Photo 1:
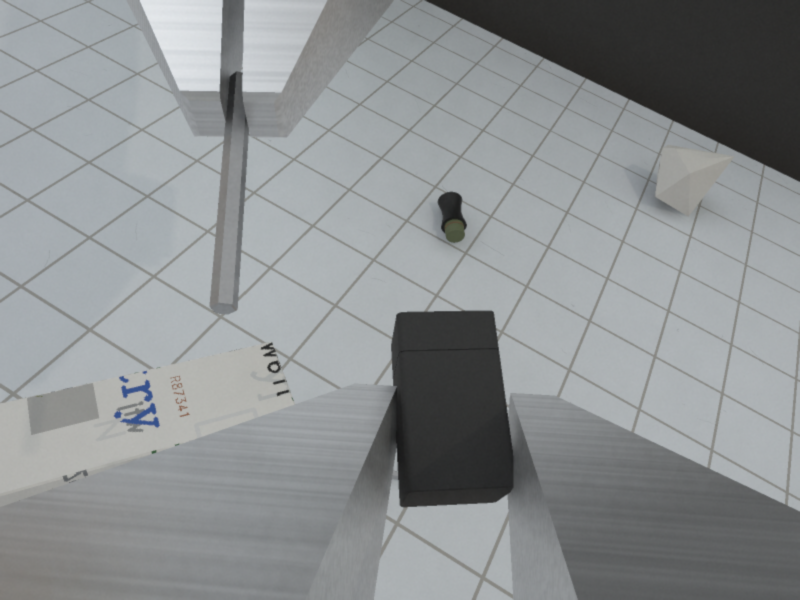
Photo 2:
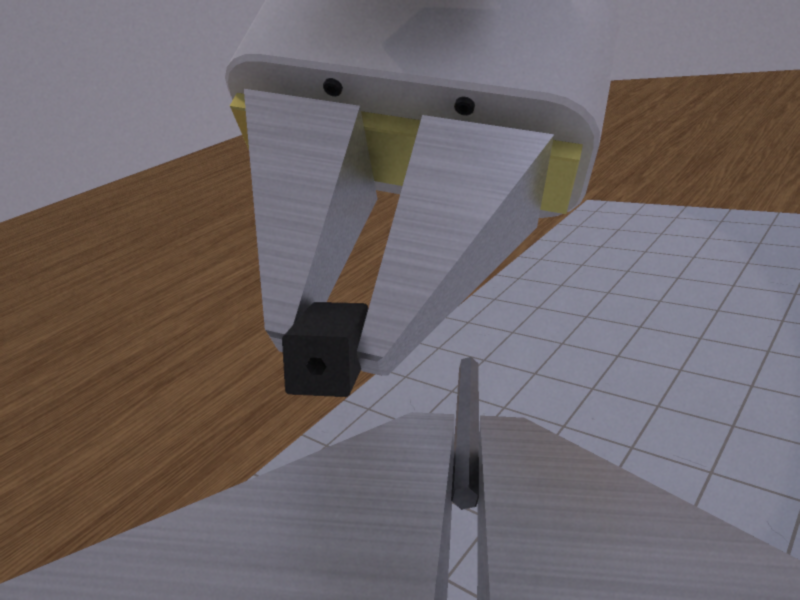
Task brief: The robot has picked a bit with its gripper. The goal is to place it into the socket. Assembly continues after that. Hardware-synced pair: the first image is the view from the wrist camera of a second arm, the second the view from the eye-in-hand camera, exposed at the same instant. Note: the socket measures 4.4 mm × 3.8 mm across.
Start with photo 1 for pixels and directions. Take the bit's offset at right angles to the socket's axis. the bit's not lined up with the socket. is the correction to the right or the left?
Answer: to the right

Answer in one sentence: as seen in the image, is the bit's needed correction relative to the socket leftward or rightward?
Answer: Its needed correction is rightward.

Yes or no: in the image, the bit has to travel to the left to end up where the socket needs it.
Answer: No

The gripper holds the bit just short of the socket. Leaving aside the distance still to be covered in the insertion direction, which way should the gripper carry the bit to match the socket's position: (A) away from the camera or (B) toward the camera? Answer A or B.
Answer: A

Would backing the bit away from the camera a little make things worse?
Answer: No
